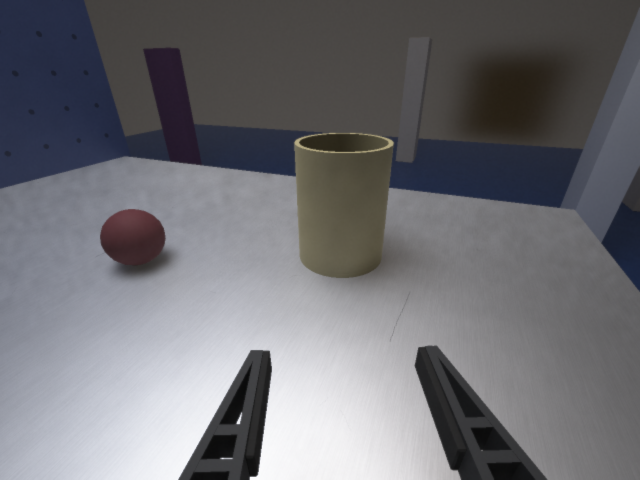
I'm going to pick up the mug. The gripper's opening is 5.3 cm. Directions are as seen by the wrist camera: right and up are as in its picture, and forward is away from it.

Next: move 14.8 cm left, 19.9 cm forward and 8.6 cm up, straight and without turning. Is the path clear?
No

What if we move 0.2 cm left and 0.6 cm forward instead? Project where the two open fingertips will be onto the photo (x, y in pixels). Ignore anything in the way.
(268, 354) and (405, 350)

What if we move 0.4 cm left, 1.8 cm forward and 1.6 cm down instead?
(268, 380) and (393, 377)

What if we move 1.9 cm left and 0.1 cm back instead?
(217, 360) and (364, 356)

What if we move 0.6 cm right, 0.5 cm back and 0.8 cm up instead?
(286, 341) and (438, 337)

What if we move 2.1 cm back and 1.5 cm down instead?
(260, 437) and (437, 431)

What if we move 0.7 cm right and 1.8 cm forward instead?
(294, 343) and (419, 340)

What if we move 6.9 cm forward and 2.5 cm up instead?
(289, 270) and (379, 268)
